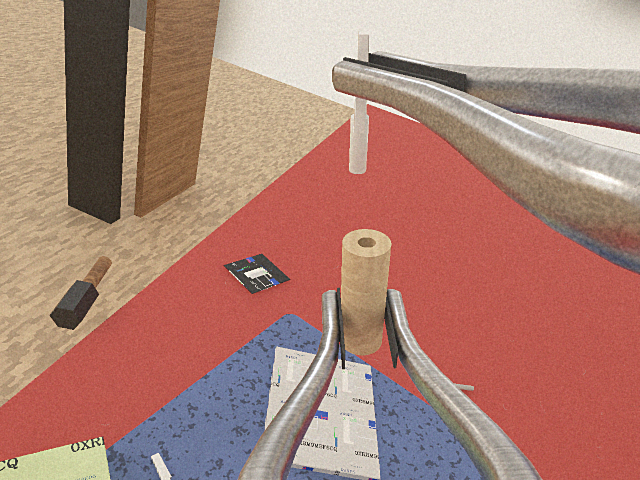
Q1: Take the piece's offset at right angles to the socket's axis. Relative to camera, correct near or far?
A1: Near
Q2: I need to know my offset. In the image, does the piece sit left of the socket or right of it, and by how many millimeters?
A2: Left of it, 3.6 mm
